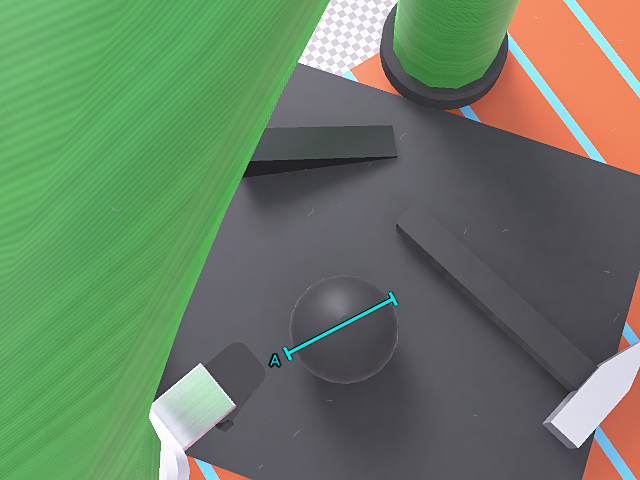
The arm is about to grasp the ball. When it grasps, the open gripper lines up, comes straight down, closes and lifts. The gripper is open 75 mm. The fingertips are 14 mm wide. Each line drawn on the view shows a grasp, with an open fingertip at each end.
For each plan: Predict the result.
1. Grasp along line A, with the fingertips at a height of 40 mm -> It's held firmly, and lifts cleanly.
